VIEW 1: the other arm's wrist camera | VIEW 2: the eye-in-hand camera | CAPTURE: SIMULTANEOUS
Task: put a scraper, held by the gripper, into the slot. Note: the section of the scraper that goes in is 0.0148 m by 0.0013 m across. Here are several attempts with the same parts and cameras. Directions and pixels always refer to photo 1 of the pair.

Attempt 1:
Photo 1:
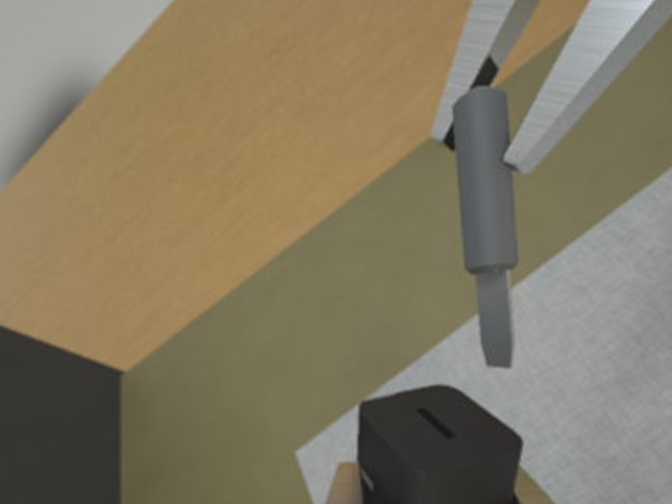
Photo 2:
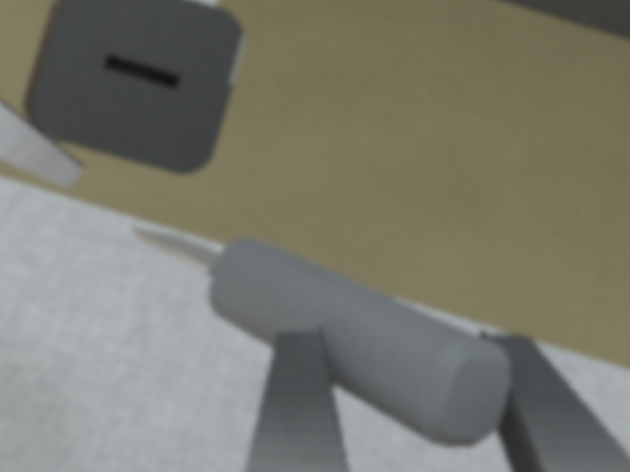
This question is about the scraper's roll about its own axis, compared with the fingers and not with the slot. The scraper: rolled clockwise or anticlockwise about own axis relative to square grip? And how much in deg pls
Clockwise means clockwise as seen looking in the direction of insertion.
17° clockwise
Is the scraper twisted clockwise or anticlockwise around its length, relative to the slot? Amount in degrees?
1° anticlockwise

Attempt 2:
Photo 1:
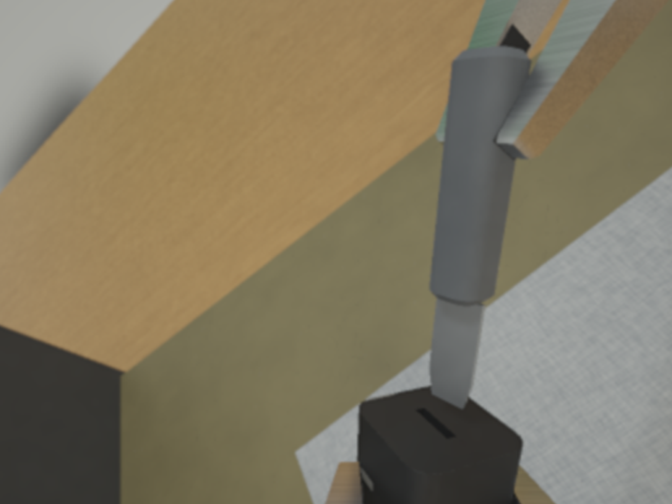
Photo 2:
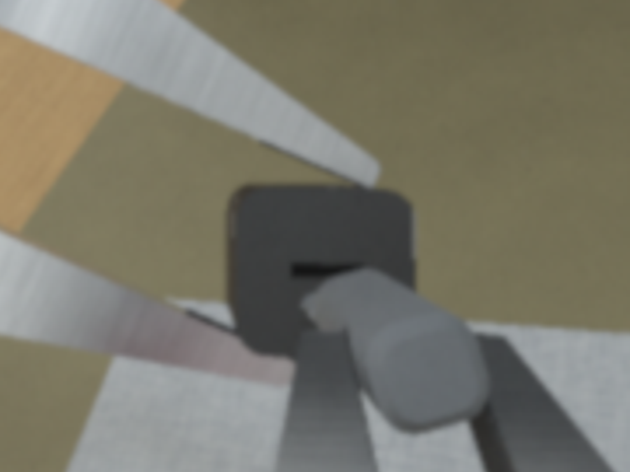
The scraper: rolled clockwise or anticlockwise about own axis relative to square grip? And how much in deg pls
17° anticlockwise
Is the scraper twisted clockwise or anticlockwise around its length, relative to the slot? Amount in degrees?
17° anticlockwise

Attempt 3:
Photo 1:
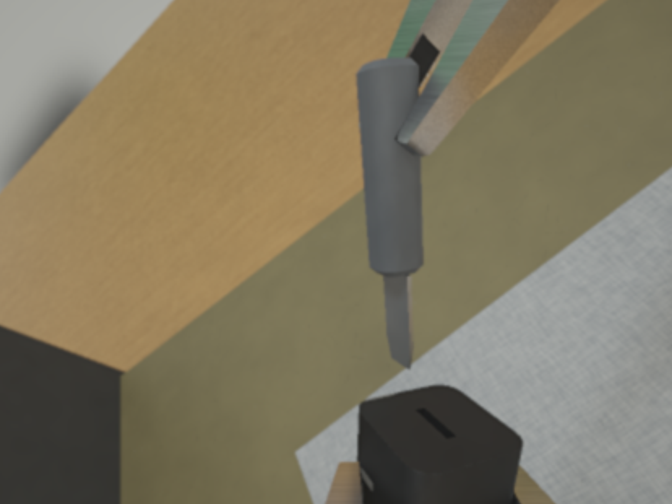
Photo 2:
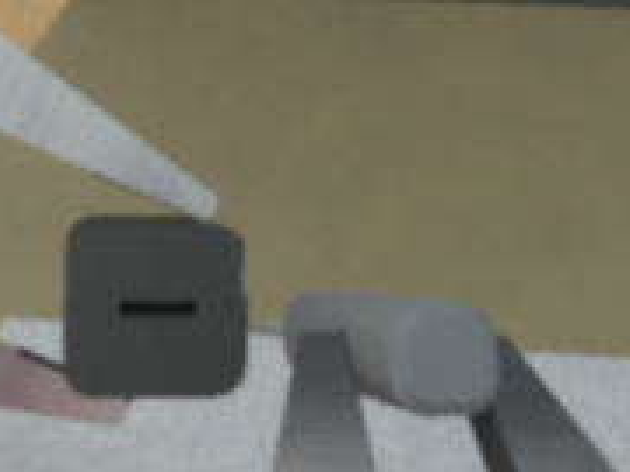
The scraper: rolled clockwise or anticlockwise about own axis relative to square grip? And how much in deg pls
2° anticlockwise
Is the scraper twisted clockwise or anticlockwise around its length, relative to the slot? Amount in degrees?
1° anticlockwise

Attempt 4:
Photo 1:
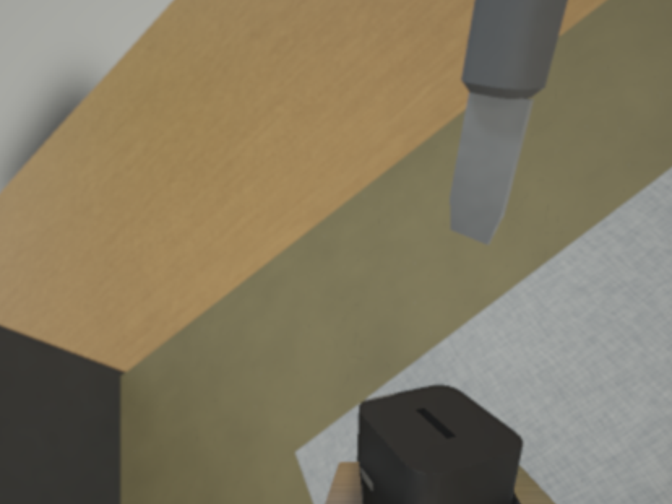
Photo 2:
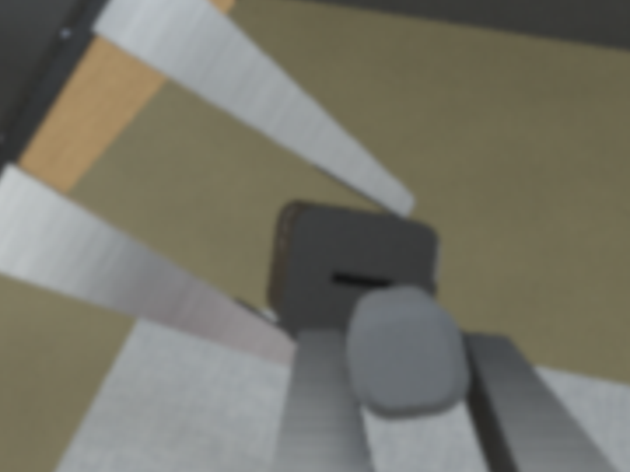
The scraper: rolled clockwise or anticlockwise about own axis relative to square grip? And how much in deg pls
10° anticlockwise
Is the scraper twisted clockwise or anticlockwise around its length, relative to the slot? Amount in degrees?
17° anticlockwise

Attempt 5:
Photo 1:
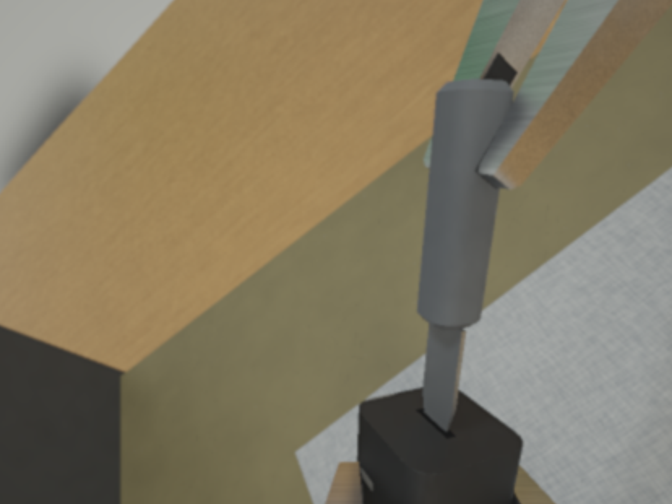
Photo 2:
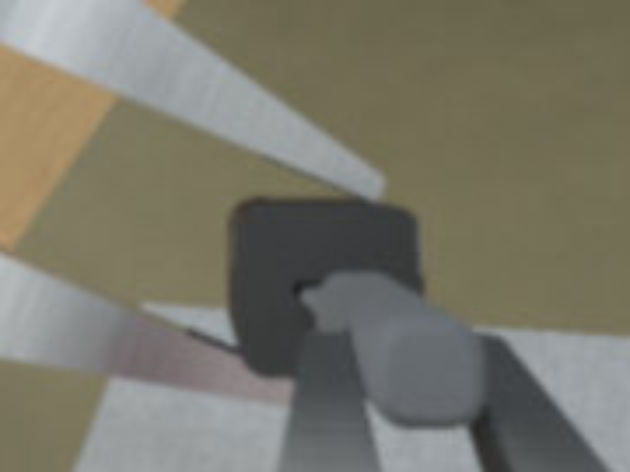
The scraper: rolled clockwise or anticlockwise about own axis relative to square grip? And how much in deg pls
1° anticlockwise
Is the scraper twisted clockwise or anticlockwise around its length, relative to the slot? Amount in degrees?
0°
